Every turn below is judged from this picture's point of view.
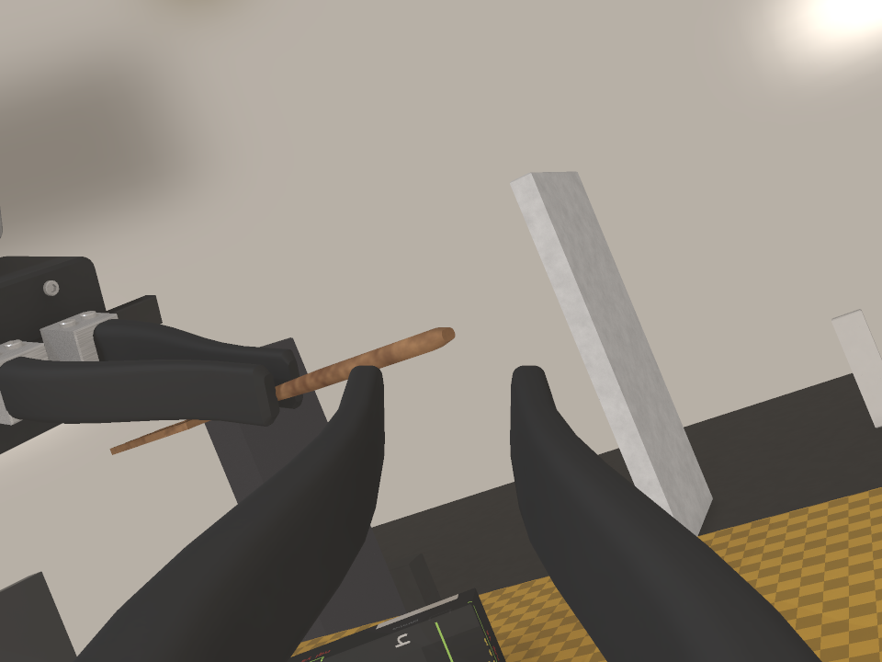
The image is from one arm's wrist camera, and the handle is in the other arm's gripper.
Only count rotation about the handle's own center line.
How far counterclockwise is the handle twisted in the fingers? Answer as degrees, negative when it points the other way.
-7
